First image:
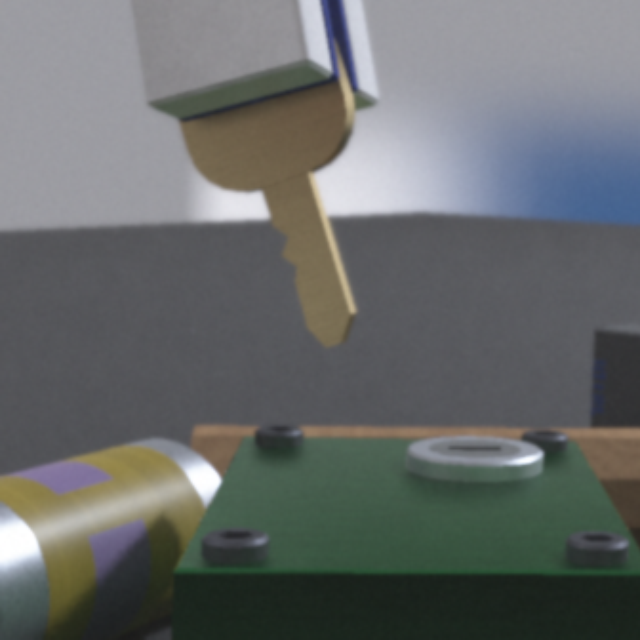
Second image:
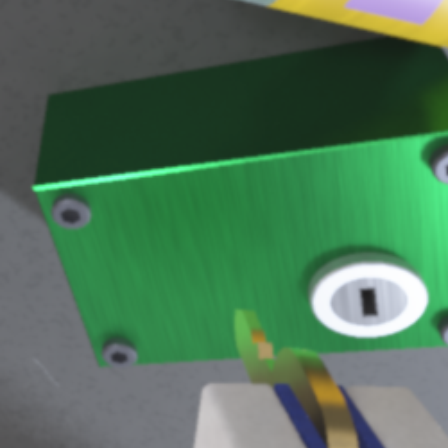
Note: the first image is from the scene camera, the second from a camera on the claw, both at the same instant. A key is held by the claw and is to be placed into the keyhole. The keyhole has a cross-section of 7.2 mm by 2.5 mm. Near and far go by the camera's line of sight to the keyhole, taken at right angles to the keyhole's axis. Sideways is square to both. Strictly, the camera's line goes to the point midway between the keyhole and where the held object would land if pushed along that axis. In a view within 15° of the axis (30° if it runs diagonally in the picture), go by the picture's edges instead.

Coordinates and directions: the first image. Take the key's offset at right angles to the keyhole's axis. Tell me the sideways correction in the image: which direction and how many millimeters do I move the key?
Right, 18.2 mm

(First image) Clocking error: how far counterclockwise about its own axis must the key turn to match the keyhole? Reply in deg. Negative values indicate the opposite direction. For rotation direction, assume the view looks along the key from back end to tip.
19

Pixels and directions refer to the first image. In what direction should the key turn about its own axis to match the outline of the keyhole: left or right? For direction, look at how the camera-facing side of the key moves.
right

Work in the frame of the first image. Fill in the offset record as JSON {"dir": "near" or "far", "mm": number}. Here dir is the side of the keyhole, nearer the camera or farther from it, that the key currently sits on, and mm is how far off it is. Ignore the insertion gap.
{"dir": "near", "mm": 20.7}

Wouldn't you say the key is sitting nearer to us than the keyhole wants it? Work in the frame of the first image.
Yes

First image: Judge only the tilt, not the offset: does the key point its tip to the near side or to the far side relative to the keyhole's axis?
near side

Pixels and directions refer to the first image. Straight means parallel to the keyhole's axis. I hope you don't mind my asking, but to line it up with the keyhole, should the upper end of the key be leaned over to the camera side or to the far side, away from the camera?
Camera side

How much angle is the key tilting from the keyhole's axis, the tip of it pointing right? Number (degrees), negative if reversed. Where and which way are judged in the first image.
19

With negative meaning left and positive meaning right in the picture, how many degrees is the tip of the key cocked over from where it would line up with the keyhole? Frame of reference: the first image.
19°
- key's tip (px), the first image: [336, 344]
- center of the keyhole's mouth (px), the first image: [475, 448]
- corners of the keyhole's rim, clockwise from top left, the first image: [448, 446], [500, 447], [501, 450], [448, 450]
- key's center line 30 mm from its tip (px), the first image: [266, 111]
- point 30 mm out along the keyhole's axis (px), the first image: [483, 229]
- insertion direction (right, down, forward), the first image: [-0.04, 1.00, 0.02]
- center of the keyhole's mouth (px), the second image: [368, 302]
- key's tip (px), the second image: [241, 316]
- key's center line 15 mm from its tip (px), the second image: [266, 374]
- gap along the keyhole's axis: 16.5 mm
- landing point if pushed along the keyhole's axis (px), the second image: [229, 238]
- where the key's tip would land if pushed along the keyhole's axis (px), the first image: [331, 479]

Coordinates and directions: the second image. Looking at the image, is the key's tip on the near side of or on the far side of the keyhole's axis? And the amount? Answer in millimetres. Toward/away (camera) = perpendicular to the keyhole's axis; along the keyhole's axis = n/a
near side, 19.4 mm

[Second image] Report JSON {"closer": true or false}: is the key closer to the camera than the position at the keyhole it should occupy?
{"closer": true}

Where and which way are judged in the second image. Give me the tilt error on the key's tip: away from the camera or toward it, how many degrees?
Away from the camera, 19°

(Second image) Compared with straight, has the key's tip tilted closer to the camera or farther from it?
Farther from the camera.
